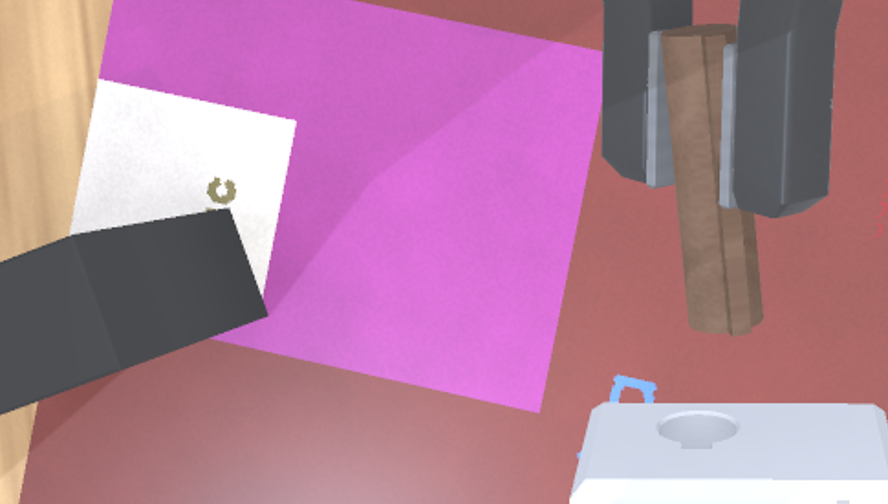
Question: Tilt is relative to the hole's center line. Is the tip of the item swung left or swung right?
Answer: It's swung right.

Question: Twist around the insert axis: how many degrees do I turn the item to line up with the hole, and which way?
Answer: 19.0°, clockwise

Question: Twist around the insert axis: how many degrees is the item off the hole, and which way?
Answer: 19.0°, counterclockwise

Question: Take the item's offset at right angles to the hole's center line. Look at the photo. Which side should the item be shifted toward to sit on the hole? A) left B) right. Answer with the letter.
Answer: A

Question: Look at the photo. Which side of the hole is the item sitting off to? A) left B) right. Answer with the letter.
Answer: B
